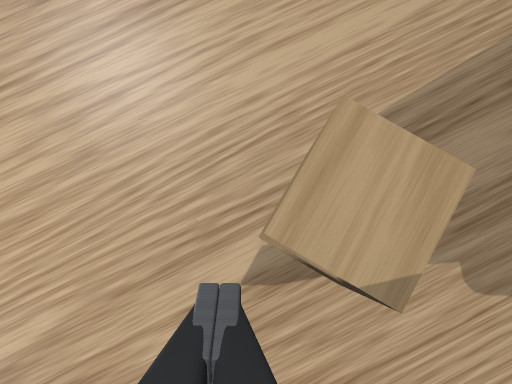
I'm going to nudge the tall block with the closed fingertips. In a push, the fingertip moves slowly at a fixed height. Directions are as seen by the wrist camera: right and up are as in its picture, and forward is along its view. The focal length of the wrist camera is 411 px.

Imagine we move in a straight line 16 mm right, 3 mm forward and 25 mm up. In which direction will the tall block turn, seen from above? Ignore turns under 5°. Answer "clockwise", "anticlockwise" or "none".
clockwise

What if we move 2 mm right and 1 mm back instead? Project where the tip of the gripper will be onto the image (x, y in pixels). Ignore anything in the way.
(226, 296)

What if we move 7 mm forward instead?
(221, 290)
